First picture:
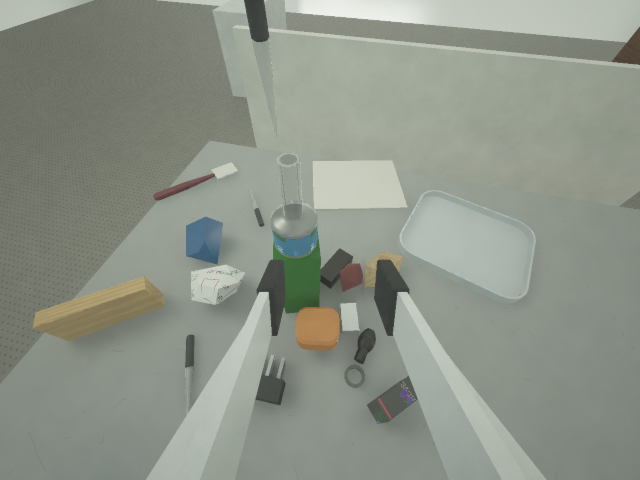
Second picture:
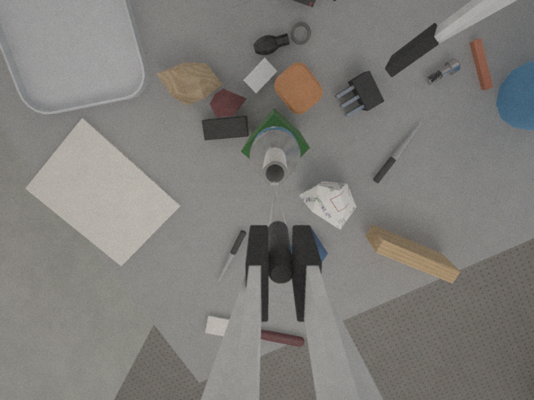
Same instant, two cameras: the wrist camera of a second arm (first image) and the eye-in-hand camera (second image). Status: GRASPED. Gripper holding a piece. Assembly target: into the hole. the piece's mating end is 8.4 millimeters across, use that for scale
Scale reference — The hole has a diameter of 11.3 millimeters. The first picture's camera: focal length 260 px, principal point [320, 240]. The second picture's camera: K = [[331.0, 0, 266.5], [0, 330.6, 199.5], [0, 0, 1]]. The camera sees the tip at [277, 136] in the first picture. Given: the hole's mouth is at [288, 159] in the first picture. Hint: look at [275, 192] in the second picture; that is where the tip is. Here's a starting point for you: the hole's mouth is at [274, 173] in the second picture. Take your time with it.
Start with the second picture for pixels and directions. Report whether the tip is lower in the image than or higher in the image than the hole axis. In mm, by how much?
8.3 mm lower
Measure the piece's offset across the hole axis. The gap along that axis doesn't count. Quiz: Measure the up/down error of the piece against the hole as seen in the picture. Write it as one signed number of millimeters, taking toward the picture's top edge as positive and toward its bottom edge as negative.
-8.3 mm
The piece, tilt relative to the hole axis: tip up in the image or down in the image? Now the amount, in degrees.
2° up
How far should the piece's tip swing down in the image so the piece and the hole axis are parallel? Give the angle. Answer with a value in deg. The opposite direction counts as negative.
2
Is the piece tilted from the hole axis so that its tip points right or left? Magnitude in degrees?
1° left
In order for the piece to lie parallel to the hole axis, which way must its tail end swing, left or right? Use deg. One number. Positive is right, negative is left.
-1
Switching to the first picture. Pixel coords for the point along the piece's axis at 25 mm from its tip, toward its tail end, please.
[270, 95]
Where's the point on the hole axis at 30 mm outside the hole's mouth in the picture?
[283, 114]
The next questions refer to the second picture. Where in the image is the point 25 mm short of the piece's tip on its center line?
[276, 208]
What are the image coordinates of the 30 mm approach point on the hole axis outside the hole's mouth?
[274, 187]
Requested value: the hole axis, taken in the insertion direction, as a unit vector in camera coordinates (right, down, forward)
[0.03, -0.31, 0.95]
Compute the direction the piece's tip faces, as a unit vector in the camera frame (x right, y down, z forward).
[0.00, -0.33, 0.94]
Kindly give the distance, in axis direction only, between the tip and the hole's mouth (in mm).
12.6
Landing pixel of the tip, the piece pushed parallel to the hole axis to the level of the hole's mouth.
[275, 187]
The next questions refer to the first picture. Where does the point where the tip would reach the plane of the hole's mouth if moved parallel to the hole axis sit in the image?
[279, 154]
